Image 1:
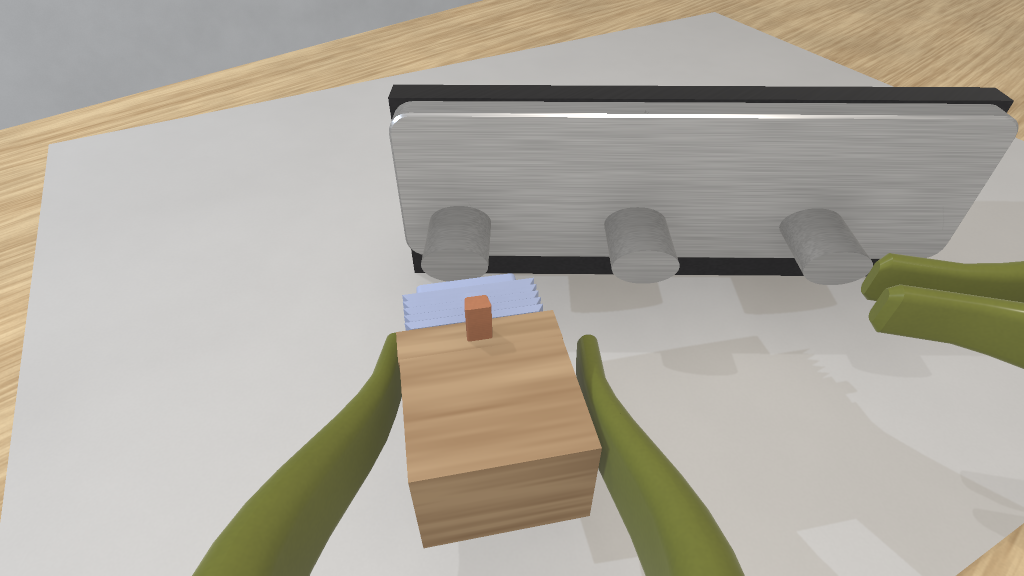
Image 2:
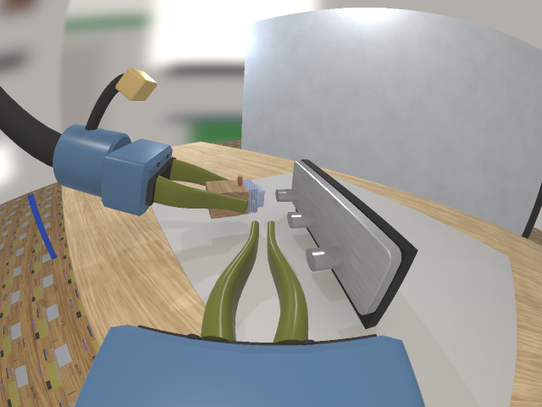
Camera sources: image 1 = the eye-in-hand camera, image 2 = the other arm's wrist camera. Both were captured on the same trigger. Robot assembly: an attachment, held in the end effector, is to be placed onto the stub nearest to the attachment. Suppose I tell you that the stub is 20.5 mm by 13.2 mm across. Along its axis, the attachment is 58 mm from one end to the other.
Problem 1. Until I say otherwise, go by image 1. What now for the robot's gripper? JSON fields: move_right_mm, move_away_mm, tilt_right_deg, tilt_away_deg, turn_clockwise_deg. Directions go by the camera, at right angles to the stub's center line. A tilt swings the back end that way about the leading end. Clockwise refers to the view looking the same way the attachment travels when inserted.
{"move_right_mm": -5.0, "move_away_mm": 5.0, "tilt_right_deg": -12, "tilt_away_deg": 2, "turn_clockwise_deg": 0}
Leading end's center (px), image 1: (467,304)
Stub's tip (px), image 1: (454,266)
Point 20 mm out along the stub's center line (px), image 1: (448,312)
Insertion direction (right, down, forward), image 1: [0.01, -0.68, 0.74]
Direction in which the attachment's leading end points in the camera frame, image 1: [-0.19, -0.66, 0.73]
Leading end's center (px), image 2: (260,194)
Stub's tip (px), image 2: (277,195)
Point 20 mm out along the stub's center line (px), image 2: (260,195)
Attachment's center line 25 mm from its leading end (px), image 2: (238,196)
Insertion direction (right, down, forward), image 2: [0.98, -0.02, 0.19]
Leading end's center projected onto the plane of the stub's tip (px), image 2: (278,194)
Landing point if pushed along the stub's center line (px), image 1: (472,255)
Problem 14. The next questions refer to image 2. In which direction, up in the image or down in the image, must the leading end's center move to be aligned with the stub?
Down
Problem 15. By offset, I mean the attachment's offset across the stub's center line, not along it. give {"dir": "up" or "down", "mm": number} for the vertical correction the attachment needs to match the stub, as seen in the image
{"dir": "down", "mm": 2}
